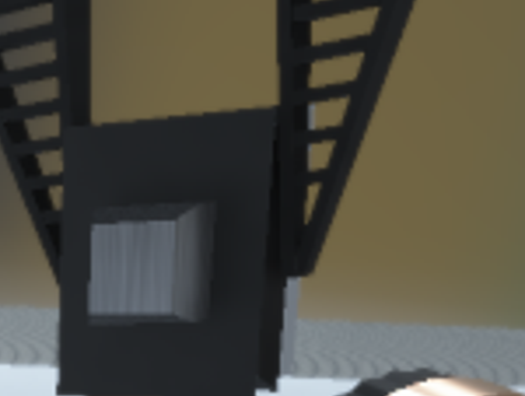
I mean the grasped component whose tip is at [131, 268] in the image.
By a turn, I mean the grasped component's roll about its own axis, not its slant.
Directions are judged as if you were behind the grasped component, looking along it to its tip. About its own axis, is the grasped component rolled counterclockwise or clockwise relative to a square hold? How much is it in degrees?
Counterclockwise, 4.4 deg
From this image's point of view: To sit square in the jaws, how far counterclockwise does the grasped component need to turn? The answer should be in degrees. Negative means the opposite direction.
+4.4
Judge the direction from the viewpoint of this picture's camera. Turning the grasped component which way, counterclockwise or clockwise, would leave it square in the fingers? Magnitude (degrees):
Counterclockwise, 4.4 deg
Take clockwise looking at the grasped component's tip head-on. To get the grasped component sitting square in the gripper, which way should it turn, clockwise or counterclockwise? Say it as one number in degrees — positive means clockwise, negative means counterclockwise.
-4.4
